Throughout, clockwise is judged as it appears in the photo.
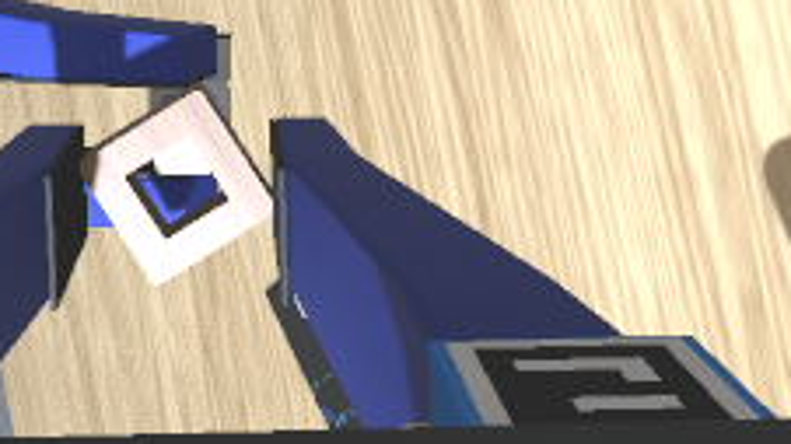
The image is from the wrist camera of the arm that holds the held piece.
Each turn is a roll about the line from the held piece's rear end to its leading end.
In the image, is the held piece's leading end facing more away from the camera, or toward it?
away

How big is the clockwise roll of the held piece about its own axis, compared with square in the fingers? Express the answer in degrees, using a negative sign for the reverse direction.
-31
